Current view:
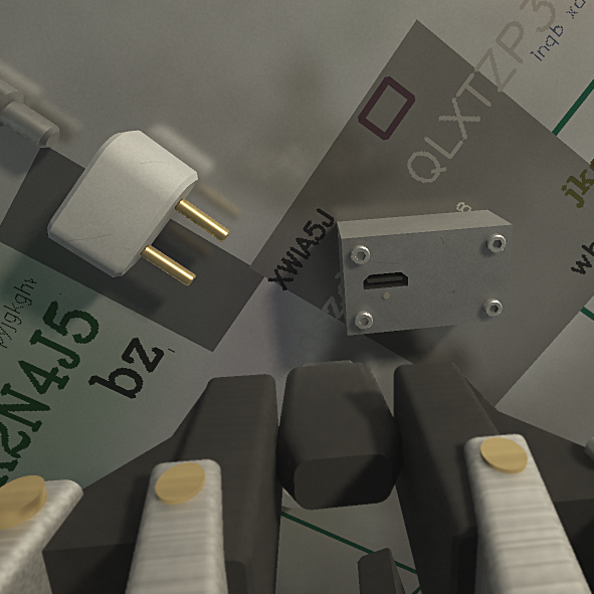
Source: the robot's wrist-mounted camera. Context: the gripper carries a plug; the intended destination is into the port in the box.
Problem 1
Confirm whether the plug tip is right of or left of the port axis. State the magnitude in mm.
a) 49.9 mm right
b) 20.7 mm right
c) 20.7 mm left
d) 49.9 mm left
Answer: c
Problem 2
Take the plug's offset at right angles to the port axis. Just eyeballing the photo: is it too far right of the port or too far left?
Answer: It's too far left.
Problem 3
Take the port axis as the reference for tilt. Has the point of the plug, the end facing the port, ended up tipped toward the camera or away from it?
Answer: Away from it
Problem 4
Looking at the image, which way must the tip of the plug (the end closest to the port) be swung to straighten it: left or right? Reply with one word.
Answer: right
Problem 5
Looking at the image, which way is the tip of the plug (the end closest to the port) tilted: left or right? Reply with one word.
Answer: left
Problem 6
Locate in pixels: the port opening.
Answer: [385, 280]
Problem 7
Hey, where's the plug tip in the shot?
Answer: [327, 371]
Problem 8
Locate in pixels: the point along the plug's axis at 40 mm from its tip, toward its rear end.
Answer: [342, 470]
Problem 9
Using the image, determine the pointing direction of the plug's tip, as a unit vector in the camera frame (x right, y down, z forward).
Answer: [-0.09, 0.00, 1.00]
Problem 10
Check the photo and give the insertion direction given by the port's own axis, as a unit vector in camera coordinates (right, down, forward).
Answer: [-0.09, -0.29, 0.95]
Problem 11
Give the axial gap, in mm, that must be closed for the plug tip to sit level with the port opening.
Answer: 41.8 mm
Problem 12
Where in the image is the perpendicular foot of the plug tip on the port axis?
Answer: [418, 354]
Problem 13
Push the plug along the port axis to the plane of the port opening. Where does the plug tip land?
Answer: [321, 292]
